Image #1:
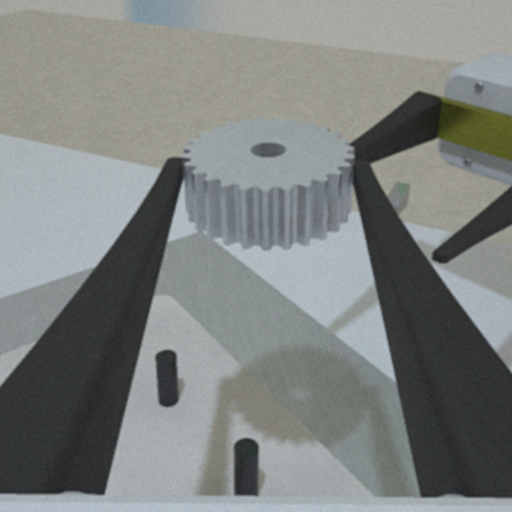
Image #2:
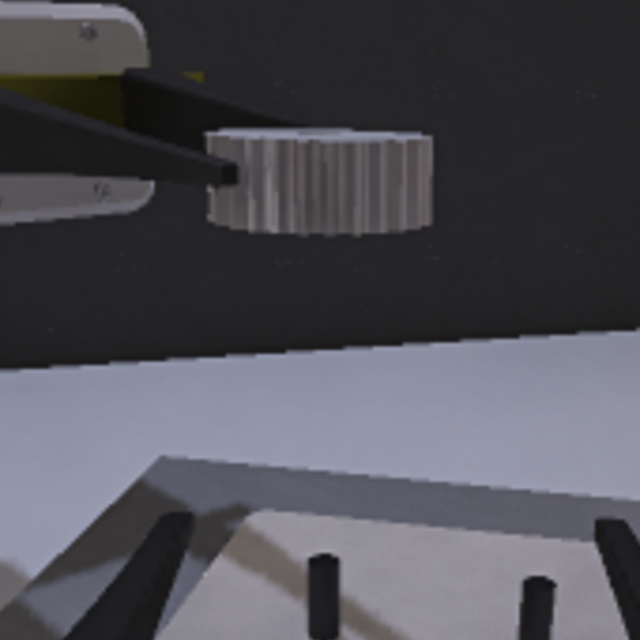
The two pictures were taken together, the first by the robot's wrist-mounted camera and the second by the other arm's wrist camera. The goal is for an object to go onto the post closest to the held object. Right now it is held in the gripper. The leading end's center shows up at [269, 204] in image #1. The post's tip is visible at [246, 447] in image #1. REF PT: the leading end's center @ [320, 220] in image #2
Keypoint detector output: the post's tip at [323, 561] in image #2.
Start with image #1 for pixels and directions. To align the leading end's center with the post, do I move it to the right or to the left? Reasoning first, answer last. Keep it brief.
Leading end at [269, 204], post at [246, 447]
Gap along the axis ≈ 85.9 mm
Pushed straight on, it lands at [265, 432]
Its miss has a component of 18.9 px to the right
Scale that way ≈ 3.02 px/mm
Offset = 18.9 / 3.02 = 6.3 mm
Answer: left

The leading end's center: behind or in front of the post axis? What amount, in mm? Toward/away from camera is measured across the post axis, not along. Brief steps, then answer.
Image #1: leading end at [269, 204], post at [246, 447]
Image #2: leading end at [320, 220], post at [323, 561]
Let g be the gap along the axis, d the offset away from image #1's camera, and s the offset to the right in image #1
s ≈ 6.3 mm
In image #1 it looks 63.1 mm out along the axis: 0.68 g + 0.73 d - 0.01 s = 63.1
In image #2 it looks 72.4 mm out along the axis: 0.89 g - 0.35 d - 0.3 s = 72.4
Solving: g = 86.0 mm, d = 6.4 mm
Answer: 6.4 mm behind
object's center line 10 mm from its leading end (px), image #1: [268, 173]
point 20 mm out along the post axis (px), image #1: [246, 400]
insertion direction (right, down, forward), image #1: [-0.02, 0.92, 0.40]
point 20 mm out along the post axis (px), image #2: [323, 488]
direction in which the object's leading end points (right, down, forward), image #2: [-0.02, 0.93, 0.37]
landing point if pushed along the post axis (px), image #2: [321, 578]
